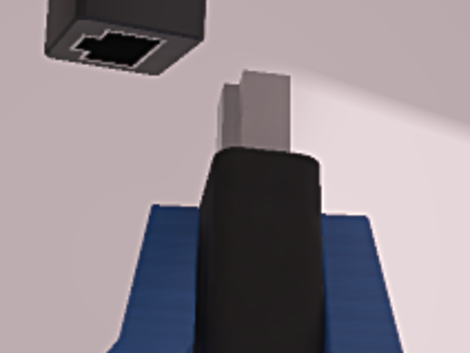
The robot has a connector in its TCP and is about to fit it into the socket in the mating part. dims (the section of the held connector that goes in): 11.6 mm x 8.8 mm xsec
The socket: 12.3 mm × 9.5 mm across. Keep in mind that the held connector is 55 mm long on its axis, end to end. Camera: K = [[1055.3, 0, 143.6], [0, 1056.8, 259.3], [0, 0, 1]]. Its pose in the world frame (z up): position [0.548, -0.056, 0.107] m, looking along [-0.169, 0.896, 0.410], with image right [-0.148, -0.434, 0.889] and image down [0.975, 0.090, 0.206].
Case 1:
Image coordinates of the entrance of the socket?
(121, 49)

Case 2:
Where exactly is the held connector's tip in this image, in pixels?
(258, 96)

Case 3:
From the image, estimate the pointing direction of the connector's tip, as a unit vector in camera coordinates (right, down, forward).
[0.06, -0.87, 0.48]

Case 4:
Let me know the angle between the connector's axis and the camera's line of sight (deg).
52.2°

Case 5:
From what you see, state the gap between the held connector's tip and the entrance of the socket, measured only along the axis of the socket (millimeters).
2 mm

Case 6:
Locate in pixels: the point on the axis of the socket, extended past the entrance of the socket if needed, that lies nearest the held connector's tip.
(120, 66)

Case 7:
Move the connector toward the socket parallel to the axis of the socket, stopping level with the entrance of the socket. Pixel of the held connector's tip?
(259, 81)

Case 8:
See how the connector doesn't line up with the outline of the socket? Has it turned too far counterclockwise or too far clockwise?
counterclockwise

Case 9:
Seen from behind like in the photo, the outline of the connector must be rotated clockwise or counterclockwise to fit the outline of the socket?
clockwise

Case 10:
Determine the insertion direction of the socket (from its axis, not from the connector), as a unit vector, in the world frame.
[-1.00, 0.00, -0.10]

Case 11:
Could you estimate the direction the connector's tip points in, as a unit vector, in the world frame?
[-0.94, 0.33, 0.07]

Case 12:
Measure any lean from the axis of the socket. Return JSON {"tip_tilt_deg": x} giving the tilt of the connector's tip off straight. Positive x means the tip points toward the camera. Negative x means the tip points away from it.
{"tip_tilt_deg": -21.4}

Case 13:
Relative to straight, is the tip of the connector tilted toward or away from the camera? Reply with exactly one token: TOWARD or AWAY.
AWAY

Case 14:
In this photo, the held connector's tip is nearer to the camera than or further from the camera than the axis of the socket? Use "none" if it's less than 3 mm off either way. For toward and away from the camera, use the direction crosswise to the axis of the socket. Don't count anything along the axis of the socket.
further

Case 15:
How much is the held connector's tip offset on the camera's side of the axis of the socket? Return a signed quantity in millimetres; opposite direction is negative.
-11

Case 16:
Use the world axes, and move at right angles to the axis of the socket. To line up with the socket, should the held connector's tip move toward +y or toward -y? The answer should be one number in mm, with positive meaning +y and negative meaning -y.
-1

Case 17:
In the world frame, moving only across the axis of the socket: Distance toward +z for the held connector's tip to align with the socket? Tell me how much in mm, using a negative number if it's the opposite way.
-22
